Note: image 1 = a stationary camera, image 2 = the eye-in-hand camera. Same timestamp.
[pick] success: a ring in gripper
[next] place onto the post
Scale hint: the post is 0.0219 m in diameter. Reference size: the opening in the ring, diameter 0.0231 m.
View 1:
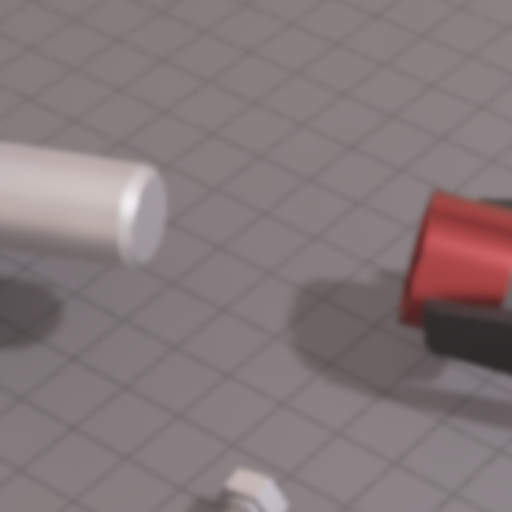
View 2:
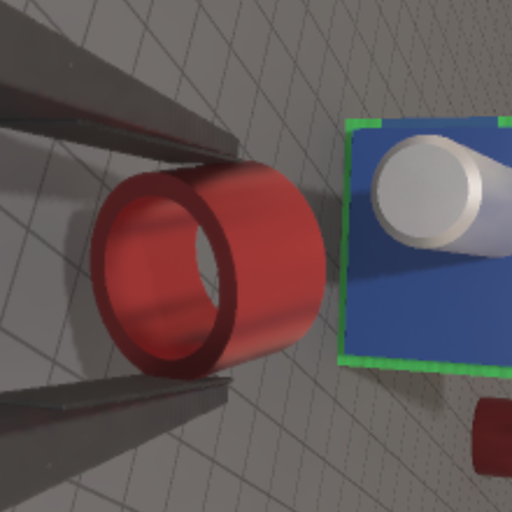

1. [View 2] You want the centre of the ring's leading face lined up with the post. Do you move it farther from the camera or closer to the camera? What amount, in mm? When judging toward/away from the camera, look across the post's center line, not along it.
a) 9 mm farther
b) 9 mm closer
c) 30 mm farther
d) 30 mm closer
b

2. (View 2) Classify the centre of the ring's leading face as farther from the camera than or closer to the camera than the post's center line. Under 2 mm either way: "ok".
farther

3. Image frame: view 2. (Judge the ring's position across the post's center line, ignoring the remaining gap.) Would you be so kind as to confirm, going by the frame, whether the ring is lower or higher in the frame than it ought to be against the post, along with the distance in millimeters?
Lower, 16 mm

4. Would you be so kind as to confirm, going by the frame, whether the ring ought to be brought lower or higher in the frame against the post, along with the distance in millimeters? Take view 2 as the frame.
Higher, 16 mm

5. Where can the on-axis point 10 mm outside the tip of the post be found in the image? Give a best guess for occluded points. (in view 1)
x=194, y=226

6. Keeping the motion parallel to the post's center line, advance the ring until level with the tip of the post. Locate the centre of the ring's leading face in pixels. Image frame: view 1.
x=181, y=218

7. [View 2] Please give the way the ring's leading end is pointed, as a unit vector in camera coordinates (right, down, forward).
[0.66, -0.11, 0.74]

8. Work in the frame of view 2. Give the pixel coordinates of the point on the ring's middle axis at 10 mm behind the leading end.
x=204, y=267

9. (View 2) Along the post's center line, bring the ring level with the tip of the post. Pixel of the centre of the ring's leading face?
x=363, y=264

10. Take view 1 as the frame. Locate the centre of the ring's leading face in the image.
x=415, y=256

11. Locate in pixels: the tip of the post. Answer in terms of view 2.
x=422, y=190

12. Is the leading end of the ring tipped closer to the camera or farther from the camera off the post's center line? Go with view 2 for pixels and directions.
closer

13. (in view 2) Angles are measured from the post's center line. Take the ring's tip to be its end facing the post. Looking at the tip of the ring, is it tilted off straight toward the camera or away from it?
Toward

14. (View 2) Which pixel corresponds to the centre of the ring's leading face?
x=250, y=257

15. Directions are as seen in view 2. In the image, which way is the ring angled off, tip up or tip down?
Tip up

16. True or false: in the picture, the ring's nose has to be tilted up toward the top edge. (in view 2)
False

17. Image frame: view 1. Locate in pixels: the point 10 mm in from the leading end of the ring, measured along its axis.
x=461, y=268

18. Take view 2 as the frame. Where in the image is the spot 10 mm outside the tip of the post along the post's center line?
x=407, y=185

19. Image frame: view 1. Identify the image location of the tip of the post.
x=149, y=219

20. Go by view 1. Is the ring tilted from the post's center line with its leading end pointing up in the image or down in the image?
up

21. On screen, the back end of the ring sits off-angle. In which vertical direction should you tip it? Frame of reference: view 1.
Up
